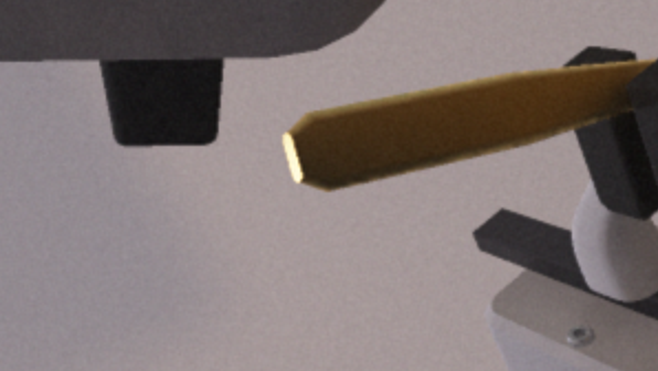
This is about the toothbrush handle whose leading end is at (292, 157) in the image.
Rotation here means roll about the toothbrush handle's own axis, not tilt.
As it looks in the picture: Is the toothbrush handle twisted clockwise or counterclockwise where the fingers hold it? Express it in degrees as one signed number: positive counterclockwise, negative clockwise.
25
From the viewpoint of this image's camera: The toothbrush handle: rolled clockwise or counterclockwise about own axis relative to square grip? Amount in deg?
Counterclockwise, 25°
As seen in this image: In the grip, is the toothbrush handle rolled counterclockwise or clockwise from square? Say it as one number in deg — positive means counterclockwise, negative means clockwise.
25
